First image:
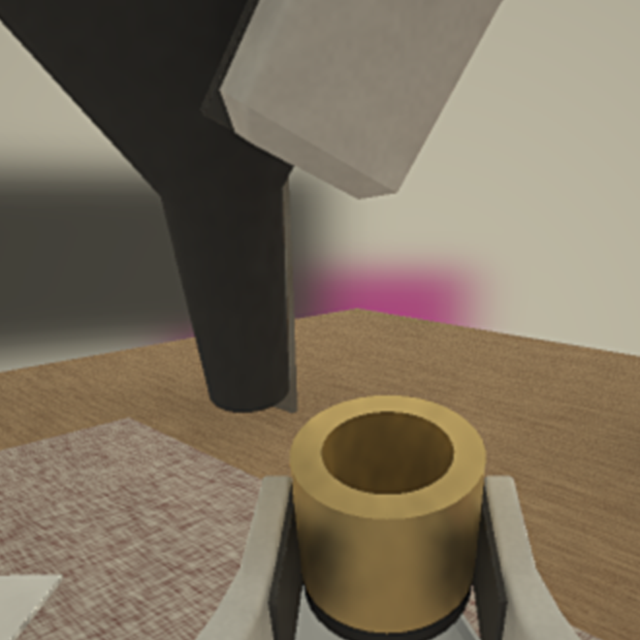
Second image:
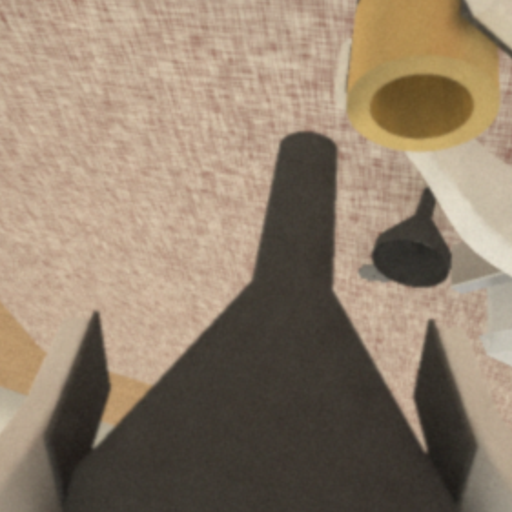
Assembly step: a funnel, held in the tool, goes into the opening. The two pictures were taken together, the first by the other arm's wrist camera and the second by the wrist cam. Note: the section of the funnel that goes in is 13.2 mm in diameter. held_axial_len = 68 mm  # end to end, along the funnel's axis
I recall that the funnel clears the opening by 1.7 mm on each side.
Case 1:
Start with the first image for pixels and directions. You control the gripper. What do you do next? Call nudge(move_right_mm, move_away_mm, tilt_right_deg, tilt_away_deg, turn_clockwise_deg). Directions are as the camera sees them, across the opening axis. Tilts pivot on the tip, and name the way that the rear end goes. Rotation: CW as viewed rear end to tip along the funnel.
nudge(17.1, -10.6, 0, 1, 0)

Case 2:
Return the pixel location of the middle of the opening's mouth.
(387, 449)

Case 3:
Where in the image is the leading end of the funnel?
(249, 390)

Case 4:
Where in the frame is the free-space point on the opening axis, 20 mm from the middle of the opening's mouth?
(387, 304)

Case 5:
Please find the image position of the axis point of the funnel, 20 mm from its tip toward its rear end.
(230, 246)

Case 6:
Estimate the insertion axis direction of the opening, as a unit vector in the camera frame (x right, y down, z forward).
[0.00, 0.84, 0.55]

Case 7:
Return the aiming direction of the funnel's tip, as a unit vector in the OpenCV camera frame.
[0.00, 0.83, 0.56]

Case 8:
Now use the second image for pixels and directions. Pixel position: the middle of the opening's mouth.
(420, 108)

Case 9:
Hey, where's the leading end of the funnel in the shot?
(308, 148)

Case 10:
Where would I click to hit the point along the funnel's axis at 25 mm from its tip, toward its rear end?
(293, 278)

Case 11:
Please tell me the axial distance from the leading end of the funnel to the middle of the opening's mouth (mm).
4

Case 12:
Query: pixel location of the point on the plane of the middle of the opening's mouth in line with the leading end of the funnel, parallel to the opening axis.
(310, 132)

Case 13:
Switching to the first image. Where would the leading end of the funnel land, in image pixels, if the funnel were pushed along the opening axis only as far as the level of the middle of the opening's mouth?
(252, 411)

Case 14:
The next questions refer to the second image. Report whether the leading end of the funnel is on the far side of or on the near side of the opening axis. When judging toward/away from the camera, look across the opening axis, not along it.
Far side

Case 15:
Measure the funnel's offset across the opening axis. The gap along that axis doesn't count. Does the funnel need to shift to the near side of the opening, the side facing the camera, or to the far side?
near
